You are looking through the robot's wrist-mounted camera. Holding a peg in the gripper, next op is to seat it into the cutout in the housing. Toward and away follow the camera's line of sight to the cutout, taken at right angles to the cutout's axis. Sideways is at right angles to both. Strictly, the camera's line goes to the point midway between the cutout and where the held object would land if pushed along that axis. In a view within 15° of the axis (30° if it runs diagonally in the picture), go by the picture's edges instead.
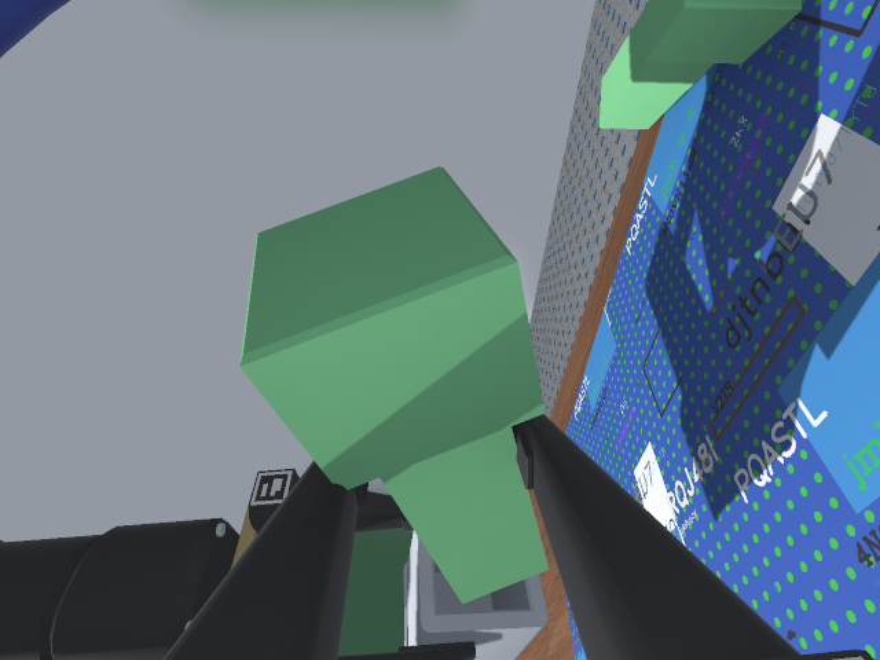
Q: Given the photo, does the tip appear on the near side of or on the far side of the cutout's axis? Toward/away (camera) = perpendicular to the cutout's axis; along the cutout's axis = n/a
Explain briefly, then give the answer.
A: Tip at (490, 543), cutout at (478, 560)
Gap along the axis ≈ 20.9 mm
Pushed straight in, it lands at (479, 567)
Its miss has a component of 5.5 px to the near side
Scale that way ≈ 2.67 px/mm
Offset = 5.5 / 2.67 = 2.1 mm
Final answer: Near side

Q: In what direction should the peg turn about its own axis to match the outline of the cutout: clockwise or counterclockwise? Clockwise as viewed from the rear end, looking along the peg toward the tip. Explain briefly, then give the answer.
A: Across its tip, its midline runs from (450, 559) to (530, 527)
Matched to the cutout, that would run from (448, 551) to (533, 534)
So it's rolled about 11° counterclockwise
Final answer: Clockwise

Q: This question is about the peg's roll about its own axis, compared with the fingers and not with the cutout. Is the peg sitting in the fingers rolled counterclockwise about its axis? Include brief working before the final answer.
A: Across its tip, its midline runs from (450, 559) to (530, 527)
Square in the fingers, that would run from (448, 551) to (533, 534)
So it's rolled about 11° counterclockwise
Final answer: Yes
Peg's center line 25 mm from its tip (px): (475, 507)
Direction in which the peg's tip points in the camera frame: [0.25, 0.72, 0.65]
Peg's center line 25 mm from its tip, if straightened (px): (506, 507)
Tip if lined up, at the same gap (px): (489, 535)
